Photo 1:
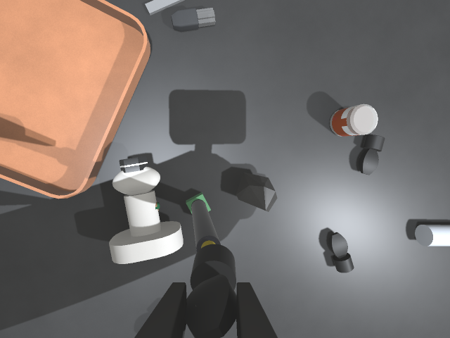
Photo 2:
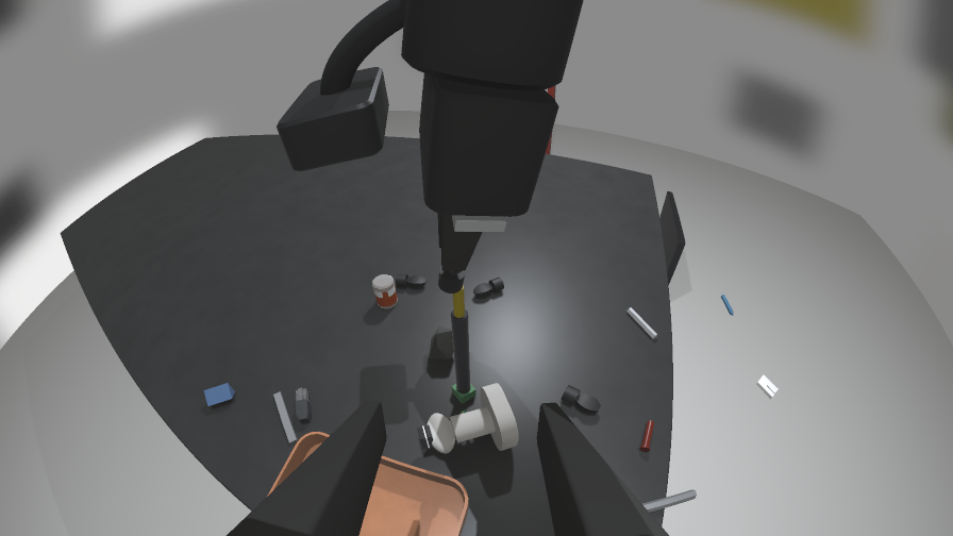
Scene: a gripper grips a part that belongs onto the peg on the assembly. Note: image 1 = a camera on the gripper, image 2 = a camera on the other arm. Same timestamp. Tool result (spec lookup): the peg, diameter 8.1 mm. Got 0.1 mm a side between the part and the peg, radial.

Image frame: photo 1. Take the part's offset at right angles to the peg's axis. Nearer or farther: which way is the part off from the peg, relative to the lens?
Nearer

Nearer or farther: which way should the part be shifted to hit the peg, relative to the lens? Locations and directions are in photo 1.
Farther

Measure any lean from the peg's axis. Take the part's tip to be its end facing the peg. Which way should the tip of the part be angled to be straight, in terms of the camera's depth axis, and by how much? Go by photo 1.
Away from the camera, 6°

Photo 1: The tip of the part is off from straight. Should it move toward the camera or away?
away

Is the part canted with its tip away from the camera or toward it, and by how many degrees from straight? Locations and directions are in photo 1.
Tip toward the camera, 6°

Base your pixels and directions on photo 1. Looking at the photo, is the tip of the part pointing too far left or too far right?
It's pointing too far right.
